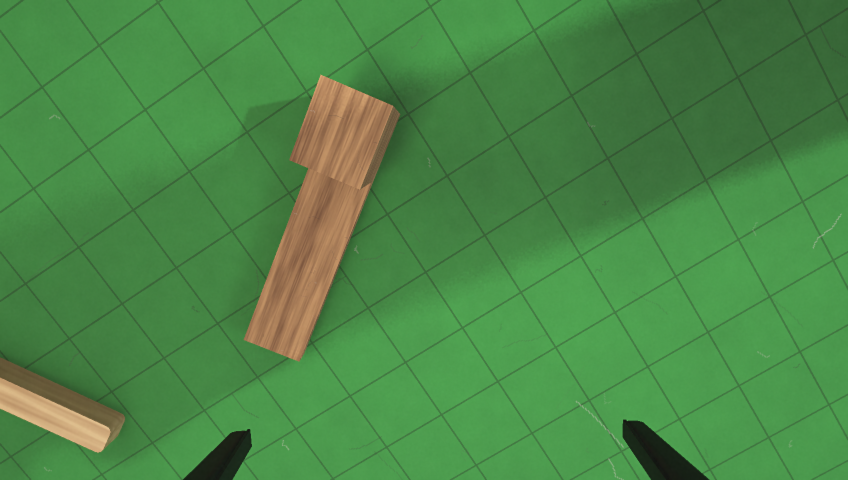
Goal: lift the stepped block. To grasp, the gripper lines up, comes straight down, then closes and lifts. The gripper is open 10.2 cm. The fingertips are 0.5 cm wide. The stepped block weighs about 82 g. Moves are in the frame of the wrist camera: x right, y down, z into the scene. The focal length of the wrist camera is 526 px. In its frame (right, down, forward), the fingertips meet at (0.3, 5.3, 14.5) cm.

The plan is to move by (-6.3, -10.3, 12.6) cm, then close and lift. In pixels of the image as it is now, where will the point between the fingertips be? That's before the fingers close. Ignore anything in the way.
(306, 143)

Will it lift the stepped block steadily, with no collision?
Yes.

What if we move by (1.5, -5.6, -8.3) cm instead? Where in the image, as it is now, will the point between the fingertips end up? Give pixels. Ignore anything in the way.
(580, 215)

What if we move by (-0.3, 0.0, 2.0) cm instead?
(425, 409)

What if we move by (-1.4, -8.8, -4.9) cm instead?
(364, 49)
